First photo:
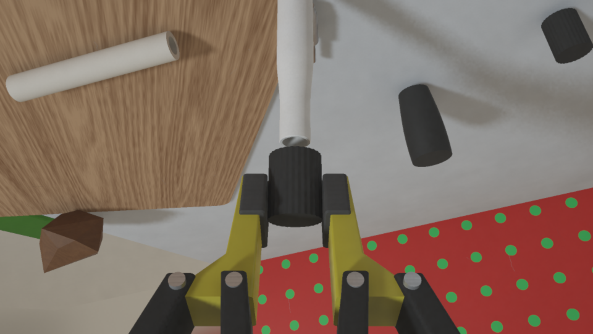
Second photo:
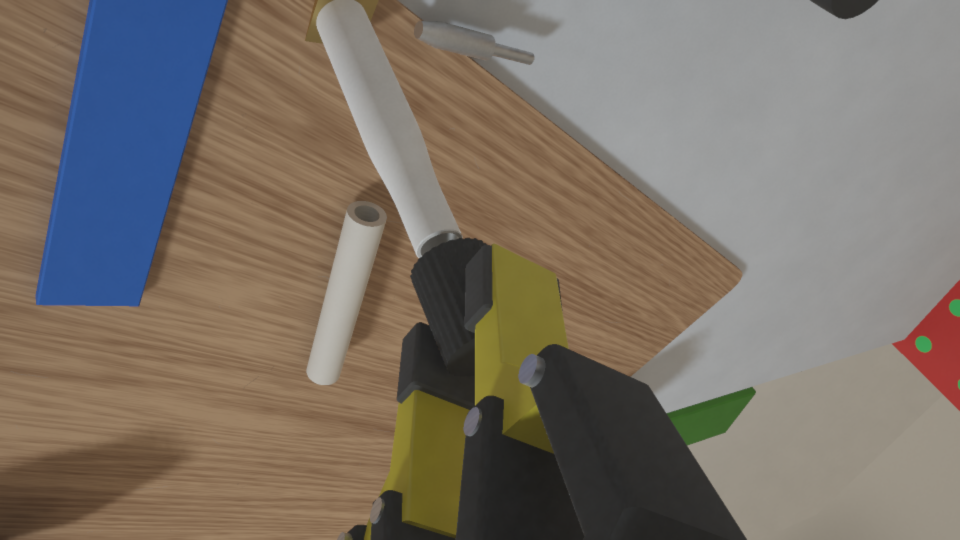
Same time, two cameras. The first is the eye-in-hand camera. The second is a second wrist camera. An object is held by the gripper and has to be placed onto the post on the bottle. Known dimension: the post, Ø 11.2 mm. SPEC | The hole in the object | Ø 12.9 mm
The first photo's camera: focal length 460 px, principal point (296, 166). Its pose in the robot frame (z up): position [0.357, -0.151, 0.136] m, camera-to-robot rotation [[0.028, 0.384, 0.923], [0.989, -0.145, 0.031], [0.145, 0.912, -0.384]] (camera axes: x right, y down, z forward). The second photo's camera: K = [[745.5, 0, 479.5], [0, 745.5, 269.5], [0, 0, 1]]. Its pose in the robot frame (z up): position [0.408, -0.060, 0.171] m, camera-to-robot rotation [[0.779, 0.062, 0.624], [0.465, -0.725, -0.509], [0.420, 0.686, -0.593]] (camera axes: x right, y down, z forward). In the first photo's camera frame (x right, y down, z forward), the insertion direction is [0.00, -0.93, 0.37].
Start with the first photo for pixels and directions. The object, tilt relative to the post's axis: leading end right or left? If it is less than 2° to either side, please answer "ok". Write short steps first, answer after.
Leading end at (295, 156)
20 mm back along its center line: (295, 211)
If it were straight, that would be at (295, 211)
The difference has a component of 0.0 px left
At about 2.97 px/mm, that's 0.0 / 2.97 = 0.0 mm
Its rear end leans asin(0.0 / 20) = 0° that way
Answer: ok
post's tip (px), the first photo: (295, 142)
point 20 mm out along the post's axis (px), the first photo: (294, 196)
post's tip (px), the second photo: (439, 246)
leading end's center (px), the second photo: (450, 264)
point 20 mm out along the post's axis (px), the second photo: (471, 319)
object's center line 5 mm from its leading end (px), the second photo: (458, 282)
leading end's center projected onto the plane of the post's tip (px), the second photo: (442, 246)
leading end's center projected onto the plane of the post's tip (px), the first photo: (295, 143)

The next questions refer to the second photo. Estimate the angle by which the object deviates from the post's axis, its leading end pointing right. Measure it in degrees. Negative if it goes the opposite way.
0
